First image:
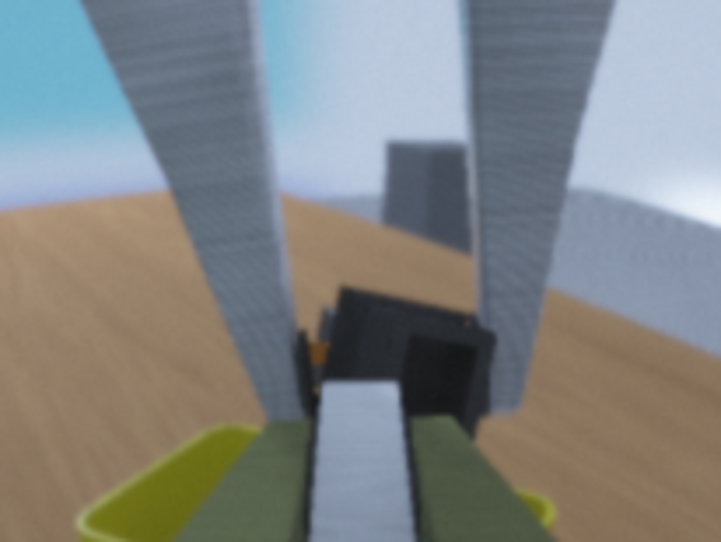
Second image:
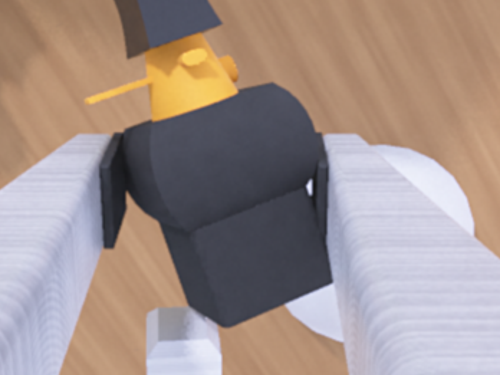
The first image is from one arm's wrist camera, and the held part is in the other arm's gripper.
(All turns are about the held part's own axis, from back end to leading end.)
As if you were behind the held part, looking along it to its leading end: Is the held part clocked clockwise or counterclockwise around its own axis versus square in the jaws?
counterclockwise

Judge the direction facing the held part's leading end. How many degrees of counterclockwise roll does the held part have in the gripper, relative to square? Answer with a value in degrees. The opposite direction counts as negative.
-19

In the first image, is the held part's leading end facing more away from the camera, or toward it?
toward

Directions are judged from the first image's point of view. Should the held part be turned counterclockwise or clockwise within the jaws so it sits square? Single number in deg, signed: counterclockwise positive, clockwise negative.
+19

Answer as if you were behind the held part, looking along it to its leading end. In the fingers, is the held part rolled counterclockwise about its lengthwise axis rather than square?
yes
